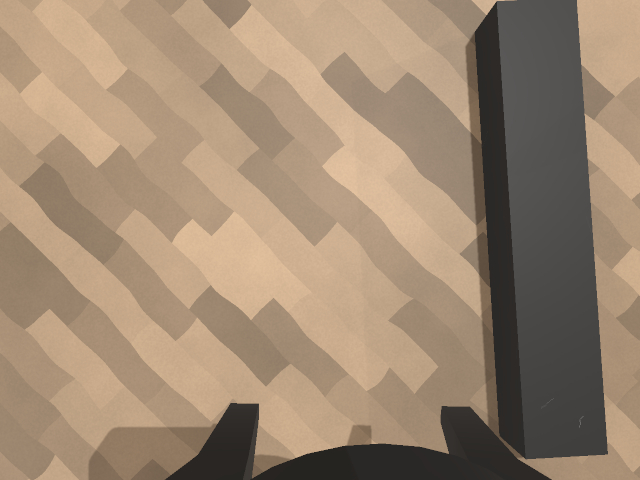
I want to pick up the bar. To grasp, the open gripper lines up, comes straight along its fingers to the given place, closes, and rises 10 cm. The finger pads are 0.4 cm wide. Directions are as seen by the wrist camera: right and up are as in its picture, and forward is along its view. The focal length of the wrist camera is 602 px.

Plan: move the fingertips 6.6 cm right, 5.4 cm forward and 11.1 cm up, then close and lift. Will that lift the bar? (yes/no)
no

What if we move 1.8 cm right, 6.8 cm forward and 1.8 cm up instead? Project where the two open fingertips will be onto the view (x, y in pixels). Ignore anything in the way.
(335, 296) and (454, 299)

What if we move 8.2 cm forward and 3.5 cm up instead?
(282, 247) and (394, 249)

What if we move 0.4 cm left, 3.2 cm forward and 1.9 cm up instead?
(256, 305) and (403, 308)

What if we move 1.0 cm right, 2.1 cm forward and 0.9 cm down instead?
(306, 423) and (463, 425)

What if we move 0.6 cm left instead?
(229, 410) and (411, 413)

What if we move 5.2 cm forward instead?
(276, 363) and (406, 365)

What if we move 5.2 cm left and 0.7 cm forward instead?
(33, 402) and (208, 404)
